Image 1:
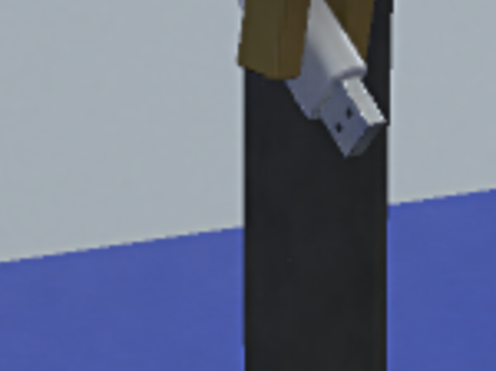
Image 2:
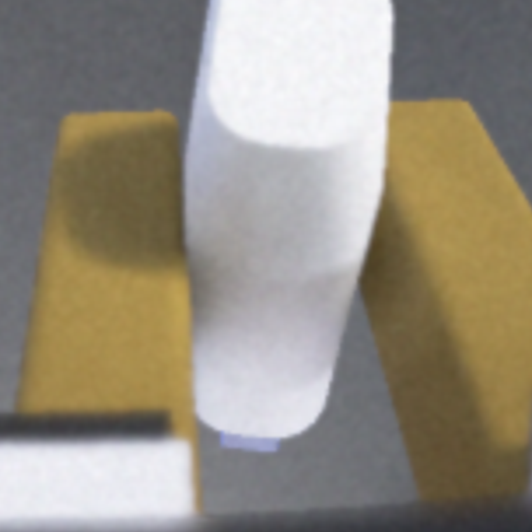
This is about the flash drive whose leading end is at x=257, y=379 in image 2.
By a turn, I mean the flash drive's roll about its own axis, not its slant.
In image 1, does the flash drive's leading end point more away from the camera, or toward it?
toward

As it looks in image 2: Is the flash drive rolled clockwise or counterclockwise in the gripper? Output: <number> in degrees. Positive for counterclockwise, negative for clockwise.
-10

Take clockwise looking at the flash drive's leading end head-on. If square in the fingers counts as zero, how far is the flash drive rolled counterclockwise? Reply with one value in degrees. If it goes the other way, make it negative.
10
